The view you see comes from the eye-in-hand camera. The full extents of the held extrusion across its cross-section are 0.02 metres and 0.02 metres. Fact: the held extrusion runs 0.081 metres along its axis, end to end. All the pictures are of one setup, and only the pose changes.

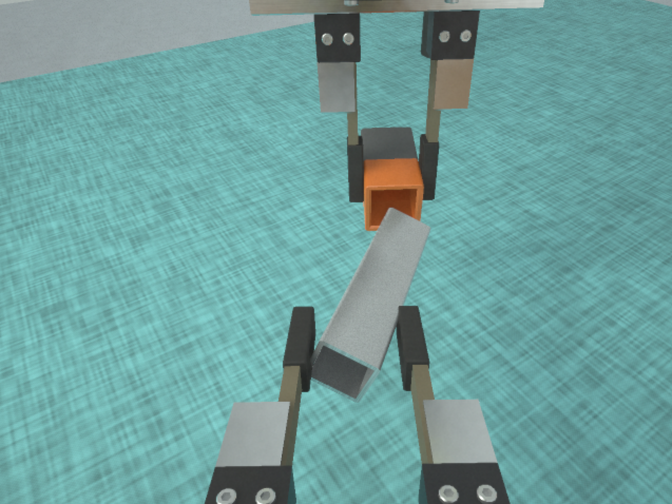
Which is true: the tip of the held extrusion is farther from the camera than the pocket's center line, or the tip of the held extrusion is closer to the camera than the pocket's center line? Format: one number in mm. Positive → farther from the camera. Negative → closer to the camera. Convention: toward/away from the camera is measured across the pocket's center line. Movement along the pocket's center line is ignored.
-1.3
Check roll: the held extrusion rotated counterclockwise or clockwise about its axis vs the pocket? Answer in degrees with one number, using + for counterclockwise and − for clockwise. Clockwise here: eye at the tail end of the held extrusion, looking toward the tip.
-20
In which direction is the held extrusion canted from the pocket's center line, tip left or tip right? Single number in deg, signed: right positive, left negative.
17
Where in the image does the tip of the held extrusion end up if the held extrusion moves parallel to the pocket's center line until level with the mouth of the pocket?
[397, 206]
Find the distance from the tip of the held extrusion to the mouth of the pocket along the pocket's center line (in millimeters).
19.4 mm

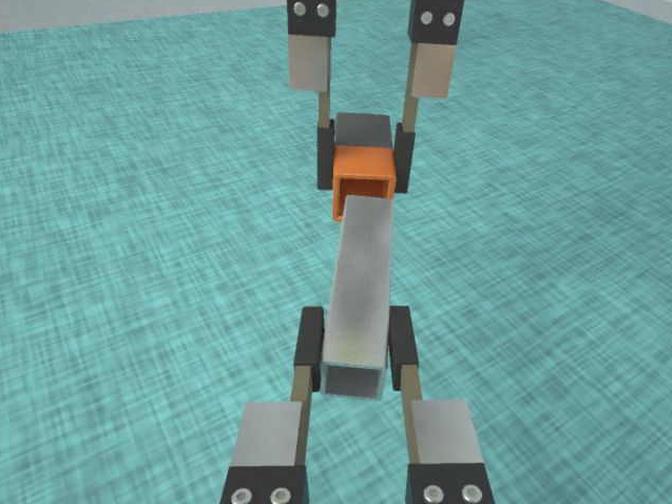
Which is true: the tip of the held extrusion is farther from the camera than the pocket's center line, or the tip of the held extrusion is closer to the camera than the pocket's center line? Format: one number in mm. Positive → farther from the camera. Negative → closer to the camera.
1.0
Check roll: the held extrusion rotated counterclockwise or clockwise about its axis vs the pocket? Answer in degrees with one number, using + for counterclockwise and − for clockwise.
0
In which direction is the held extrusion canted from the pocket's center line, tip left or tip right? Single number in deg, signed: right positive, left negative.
5
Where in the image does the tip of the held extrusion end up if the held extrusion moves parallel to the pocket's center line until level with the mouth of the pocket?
[367, 201]
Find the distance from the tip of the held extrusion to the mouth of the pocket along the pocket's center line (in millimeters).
9.5 mm

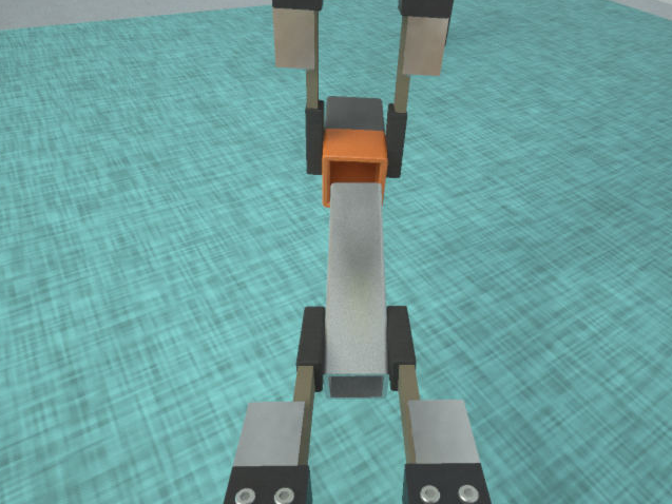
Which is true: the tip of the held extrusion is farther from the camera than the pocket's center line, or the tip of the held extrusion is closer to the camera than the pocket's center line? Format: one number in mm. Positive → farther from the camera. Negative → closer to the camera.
2.1
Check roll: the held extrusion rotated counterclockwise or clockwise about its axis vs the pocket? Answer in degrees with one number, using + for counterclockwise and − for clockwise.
3
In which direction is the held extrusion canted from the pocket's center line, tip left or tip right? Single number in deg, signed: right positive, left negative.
0
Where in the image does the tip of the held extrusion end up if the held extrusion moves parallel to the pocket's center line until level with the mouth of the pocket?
[356, 188]
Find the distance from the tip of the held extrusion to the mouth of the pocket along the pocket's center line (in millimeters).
8.6 mm

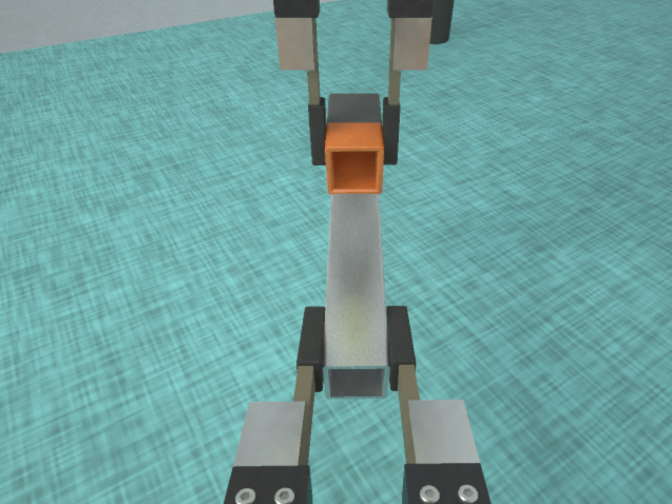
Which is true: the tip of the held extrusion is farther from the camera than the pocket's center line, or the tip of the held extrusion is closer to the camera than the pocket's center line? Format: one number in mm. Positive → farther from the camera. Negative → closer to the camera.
0.0
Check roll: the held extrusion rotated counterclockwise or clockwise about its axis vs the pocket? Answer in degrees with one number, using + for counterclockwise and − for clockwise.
0
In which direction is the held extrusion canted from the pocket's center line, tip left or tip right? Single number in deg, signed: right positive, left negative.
0
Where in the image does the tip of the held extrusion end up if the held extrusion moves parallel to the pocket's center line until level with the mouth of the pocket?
[354, 172]
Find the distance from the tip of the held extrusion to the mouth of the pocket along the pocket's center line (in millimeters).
29.5 mm

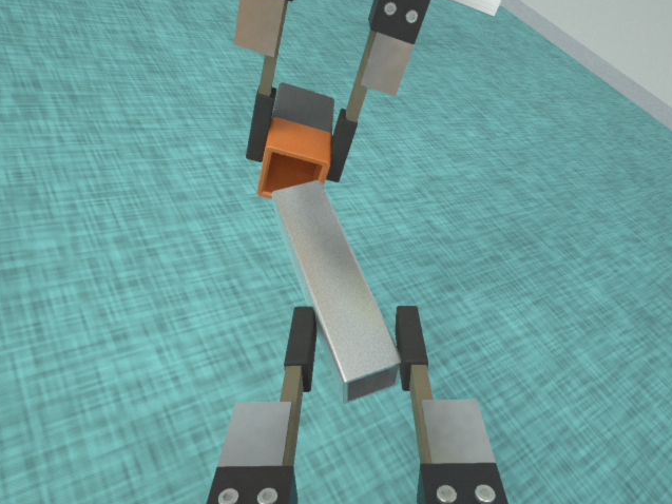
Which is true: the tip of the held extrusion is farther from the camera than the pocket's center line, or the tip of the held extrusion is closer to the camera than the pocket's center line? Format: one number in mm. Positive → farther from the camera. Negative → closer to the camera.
0.7
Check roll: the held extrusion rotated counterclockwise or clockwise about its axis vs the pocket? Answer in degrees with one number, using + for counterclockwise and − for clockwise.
18
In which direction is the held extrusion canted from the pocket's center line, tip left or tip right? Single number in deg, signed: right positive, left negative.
-22
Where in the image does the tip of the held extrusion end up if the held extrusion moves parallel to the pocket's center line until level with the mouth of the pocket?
[301, 183]
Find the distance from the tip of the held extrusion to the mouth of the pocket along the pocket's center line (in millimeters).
12.8 mm

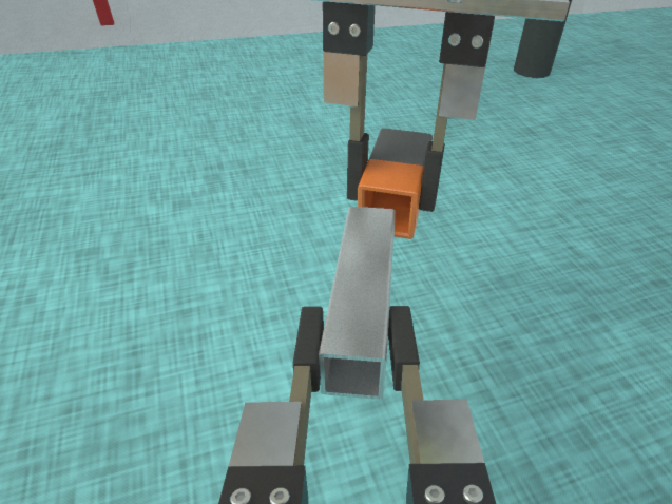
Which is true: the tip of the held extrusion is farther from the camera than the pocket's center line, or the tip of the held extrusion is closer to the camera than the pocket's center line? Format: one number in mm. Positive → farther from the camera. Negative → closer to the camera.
1.6
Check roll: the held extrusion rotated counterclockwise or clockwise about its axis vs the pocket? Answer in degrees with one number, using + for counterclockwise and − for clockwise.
0
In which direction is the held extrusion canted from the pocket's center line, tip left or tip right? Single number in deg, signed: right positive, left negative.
-6
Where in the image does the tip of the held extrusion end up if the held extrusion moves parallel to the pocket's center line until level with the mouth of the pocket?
[375, 213]
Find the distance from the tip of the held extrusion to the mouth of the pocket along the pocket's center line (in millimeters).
10.2 mm

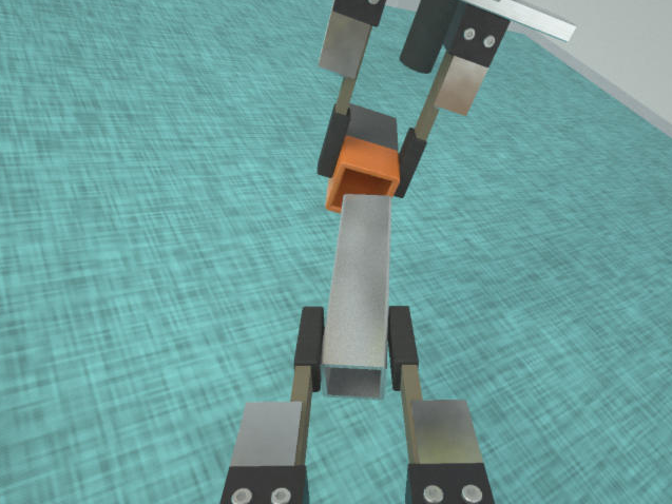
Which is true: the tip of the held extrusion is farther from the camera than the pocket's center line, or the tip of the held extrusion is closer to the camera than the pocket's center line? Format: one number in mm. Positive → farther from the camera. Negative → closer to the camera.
2.7
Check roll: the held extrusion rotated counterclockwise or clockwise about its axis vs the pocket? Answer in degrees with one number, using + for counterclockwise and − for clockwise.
18
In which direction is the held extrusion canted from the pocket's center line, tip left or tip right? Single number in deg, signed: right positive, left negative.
2
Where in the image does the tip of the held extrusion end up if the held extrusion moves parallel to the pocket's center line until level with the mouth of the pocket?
[367, 200]
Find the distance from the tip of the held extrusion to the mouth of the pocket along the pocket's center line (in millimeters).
9.3 mm

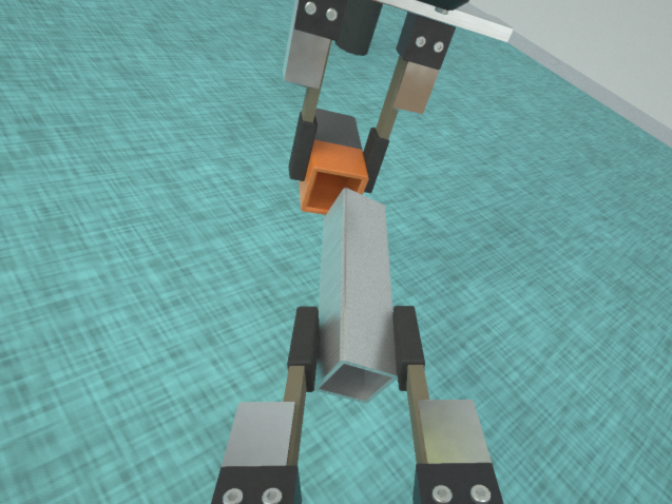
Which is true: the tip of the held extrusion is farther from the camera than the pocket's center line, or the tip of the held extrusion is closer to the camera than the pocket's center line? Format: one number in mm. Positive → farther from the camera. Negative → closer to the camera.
-7.2
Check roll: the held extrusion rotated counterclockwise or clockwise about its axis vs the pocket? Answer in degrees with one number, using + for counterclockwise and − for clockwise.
-12
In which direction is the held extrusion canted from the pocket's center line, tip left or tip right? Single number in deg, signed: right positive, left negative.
6
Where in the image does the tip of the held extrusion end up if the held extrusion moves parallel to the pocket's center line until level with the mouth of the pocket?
[348, 180]
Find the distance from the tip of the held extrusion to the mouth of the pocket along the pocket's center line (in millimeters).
22.5 mm
